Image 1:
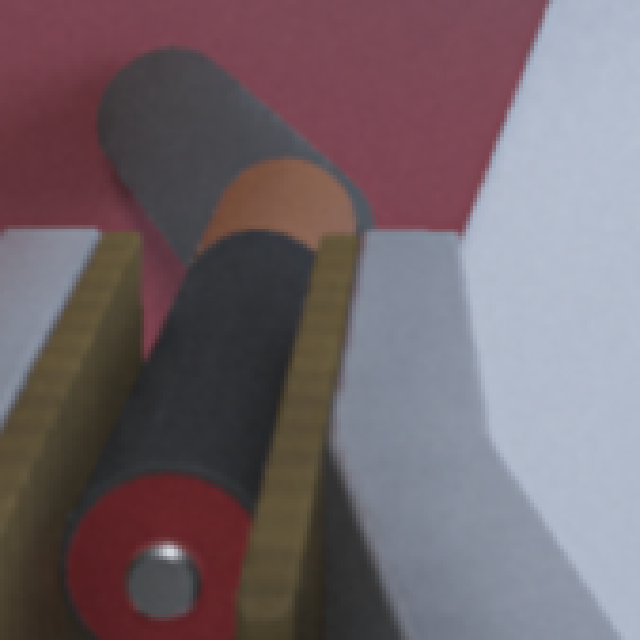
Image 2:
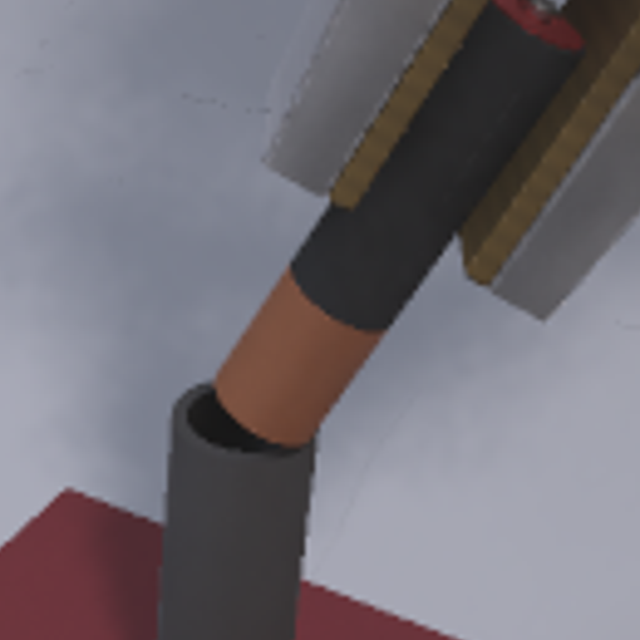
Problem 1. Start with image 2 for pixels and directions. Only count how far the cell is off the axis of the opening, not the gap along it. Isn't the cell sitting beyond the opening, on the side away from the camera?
No
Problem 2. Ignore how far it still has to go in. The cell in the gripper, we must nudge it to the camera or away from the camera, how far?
Away from the camera, 3.6 mm.
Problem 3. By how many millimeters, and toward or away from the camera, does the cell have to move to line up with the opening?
3.6 mm away from the camera.
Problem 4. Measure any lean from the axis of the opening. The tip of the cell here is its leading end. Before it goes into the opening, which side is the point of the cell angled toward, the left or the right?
It's angled toward the left.
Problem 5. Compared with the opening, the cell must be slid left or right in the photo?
Left
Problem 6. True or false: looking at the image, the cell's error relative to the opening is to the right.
True
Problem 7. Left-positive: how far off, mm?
-1.5 mm
